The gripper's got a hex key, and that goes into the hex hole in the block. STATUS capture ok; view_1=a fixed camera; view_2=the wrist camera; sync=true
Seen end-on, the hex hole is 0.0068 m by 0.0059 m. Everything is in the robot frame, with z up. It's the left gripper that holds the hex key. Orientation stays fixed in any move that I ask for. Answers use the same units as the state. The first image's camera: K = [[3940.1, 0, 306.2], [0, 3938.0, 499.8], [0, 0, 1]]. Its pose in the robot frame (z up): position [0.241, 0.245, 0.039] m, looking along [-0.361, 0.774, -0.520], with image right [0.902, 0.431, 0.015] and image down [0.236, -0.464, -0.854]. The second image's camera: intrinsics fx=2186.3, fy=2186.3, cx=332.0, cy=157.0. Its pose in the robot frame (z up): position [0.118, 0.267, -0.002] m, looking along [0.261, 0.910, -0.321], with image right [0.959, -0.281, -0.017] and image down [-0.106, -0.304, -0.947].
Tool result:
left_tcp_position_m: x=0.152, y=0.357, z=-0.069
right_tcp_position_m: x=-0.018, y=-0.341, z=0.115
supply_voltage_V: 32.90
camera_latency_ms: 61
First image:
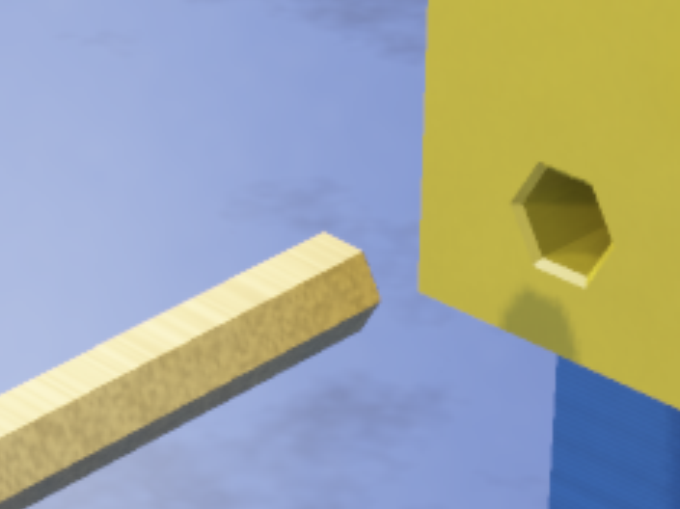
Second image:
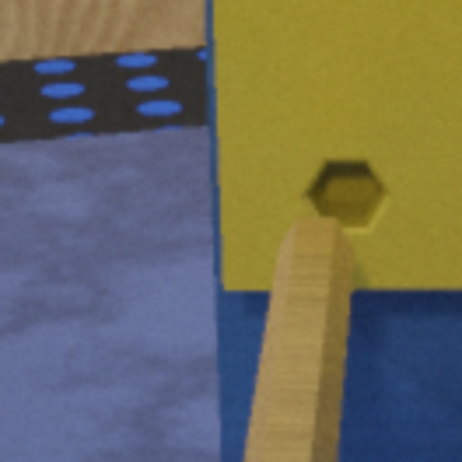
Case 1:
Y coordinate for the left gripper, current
0.357
